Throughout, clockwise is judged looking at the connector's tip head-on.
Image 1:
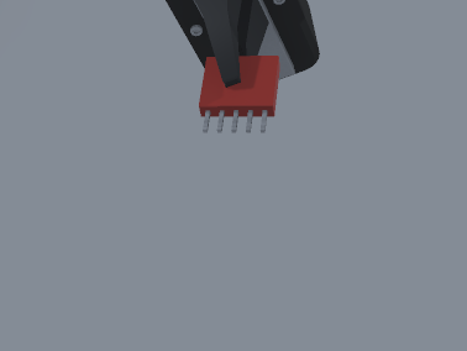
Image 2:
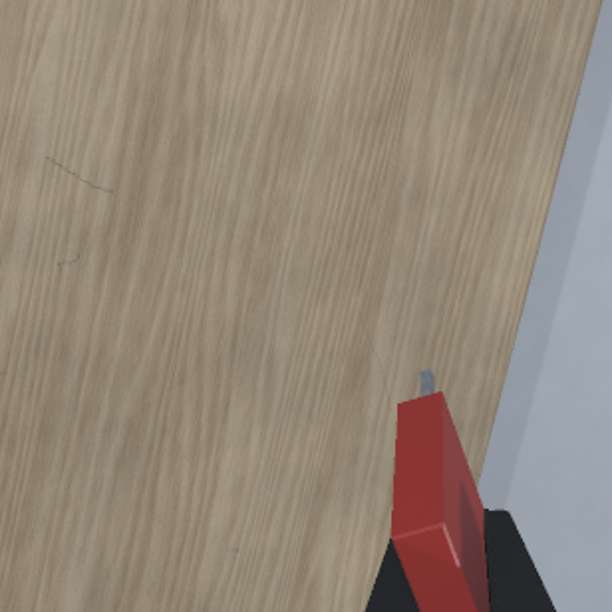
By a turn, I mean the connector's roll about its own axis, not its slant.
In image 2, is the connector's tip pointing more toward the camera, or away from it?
Away

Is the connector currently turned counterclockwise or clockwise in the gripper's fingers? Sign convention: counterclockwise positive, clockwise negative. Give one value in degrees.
-14

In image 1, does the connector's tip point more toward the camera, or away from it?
Toward
